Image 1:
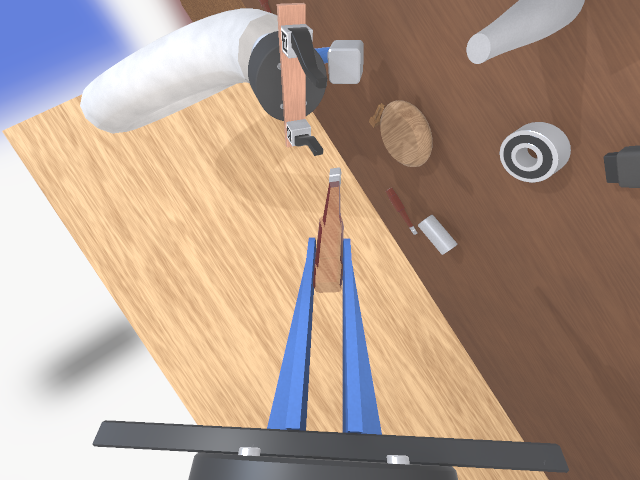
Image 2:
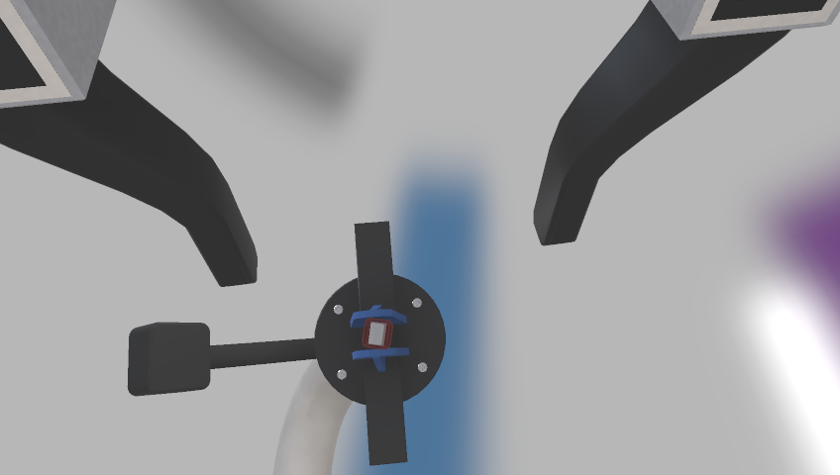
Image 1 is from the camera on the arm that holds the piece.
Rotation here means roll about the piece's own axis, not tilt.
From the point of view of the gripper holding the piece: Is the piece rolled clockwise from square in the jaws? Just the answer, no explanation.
No

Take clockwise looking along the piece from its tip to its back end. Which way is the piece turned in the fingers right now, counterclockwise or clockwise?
Clockwise

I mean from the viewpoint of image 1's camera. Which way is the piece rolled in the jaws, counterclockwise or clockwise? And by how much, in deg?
12 deg counterclockwise
